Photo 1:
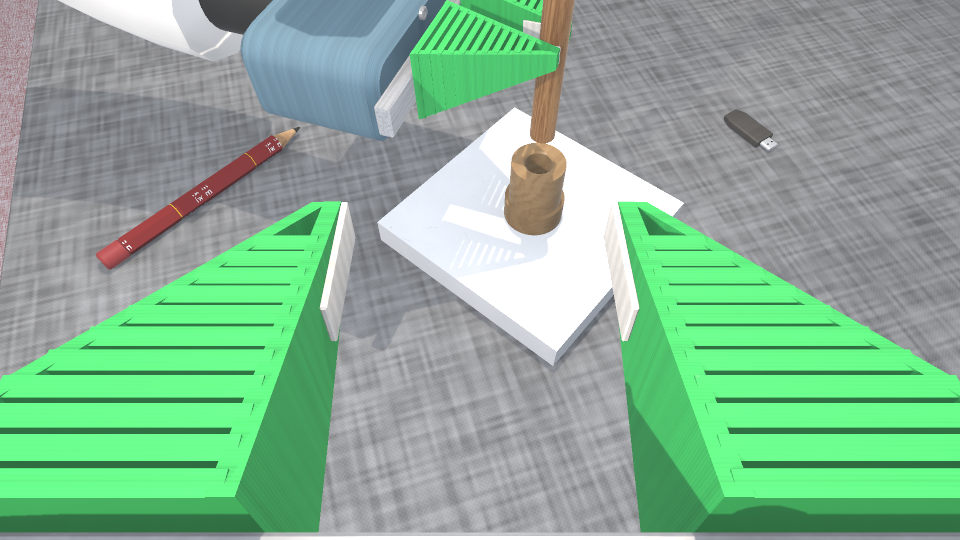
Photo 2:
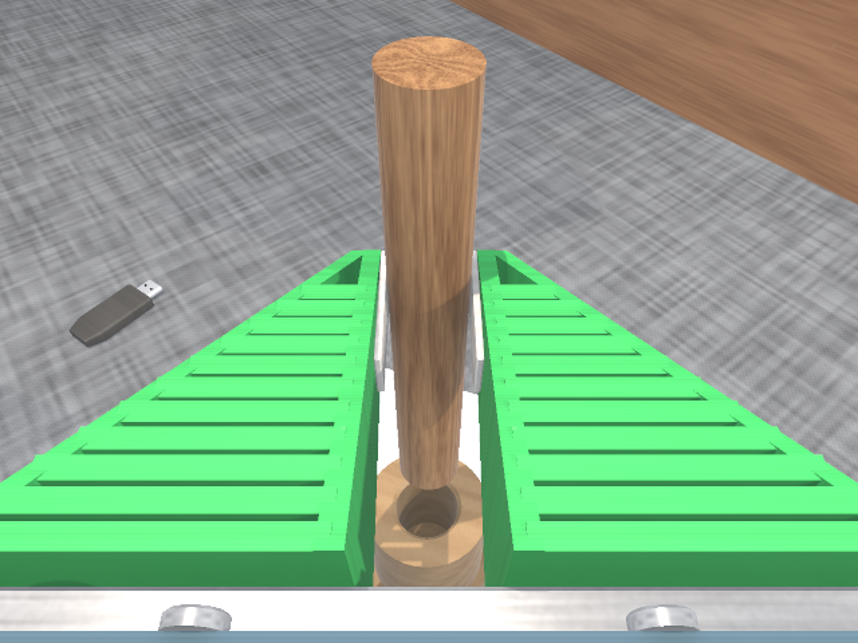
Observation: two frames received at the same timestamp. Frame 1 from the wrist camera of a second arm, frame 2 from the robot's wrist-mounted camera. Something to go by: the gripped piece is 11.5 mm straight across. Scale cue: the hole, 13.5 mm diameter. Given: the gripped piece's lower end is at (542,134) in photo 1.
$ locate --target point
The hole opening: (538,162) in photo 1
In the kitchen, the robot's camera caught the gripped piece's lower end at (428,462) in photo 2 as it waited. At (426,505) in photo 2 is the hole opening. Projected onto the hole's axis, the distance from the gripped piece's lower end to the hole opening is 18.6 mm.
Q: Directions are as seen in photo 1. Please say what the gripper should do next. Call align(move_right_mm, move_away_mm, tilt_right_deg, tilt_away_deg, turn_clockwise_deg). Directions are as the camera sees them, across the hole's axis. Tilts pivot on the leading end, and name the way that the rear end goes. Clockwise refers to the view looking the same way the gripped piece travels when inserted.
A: align(0.0, 0.5, 0, 0, 0)

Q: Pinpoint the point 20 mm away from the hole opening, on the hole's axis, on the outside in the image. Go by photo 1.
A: (542,131)

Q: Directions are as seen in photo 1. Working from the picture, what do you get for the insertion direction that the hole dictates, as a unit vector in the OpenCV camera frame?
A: [-0.01, 0.56, 0.83]

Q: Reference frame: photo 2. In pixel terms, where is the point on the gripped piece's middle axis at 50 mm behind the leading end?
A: (429,278)

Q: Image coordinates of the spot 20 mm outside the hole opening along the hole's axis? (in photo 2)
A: (426,459)

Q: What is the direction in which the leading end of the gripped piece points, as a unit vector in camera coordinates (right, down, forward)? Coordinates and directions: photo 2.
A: [0.00, 0.67, 0.74]

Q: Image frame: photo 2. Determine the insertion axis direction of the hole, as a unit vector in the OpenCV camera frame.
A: [0.00, 0.67, 0.74]

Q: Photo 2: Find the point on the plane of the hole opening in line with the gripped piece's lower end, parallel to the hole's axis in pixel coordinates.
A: (428,505)

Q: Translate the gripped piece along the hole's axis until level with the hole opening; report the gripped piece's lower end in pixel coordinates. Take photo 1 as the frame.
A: (538,163)

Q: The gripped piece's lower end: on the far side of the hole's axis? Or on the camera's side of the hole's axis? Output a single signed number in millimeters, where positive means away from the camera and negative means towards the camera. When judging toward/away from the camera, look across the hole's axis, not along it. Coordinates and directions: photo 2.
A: 0

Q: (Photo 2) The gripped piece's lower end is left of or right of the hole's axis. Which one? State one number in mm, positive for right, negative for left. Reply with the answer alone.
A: 0

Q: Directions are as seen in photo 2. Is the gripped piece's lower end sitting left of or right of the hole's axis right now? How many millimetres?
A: 0 mm
